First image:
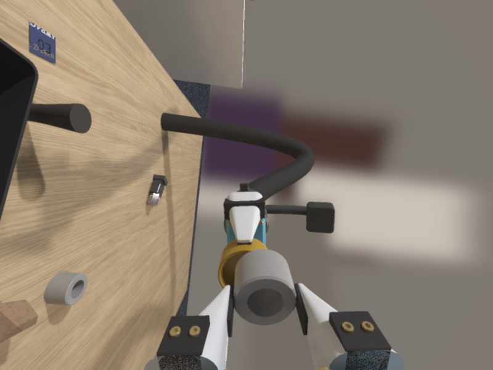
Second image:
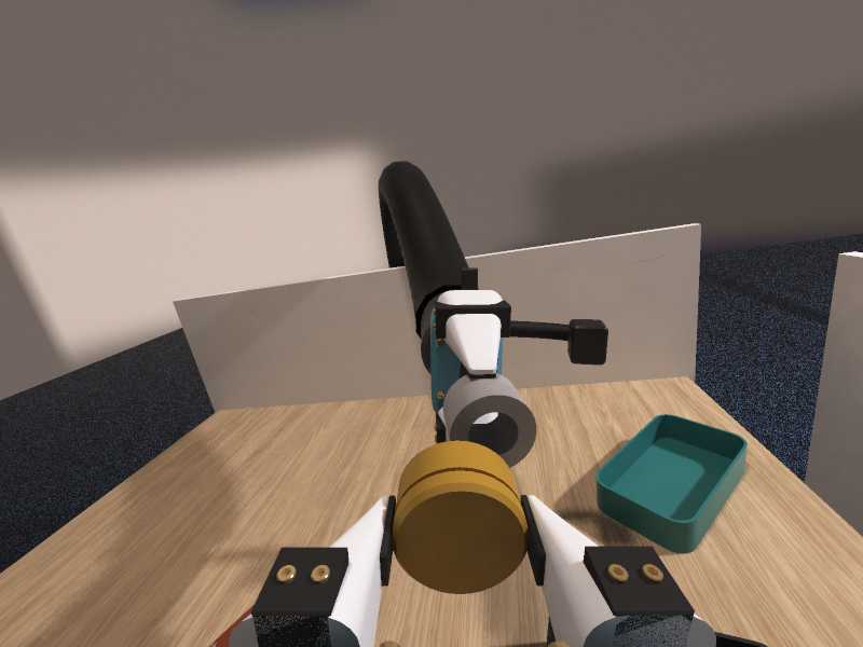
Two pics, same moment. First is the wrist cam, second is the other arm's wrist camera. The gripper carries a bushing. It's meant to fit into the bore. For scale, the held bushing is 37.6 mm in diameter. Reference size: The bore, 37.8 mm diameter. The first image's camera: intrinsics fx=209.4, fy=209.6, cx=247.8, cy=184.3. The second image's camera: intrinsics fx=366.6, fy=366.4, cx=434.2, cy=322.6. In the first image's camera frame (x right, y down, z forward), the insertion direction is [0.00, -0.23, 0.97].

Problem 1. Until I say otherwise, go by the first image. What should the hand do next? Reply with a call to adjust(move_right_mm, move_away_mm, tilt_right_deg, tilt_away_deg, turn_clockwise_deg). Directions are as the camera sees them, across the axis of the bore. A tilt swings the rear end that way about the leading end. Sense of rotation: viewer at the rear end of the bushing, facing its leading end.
adjust(-12.5, 16.5, -1, -6, 0)
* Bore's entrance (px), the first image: (245, 275)
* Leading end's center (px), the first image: (262, 271)
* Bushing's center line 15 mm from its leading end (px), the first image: (263, 288)
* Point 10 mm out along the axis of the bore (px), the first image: (245, 283)
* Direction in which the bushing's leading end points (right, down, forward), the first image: [-0.02, -0.32, 0.95]
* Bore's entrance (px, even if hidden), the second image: (456, 491)
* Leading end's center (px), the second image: (493, 435)
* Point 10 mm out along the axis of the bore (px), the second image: (455, 474)
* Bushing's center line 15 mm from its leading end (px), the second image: (485, 416)
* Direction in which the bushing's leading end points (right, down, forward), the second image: [0.09, 0.28, -0.96]
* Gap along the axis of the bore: 19 mm
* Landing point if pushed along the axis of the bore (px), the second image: (501, 463)
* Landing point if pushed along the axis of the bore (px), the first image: (260, 256)
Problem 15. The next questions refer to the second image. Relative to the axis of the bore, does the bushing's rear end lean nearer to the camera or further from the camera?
Nearer
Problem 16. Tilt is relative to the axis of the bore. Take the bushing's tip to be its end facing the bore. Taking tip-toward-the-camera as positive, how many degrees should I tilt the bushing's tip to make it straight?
1.6 degrees
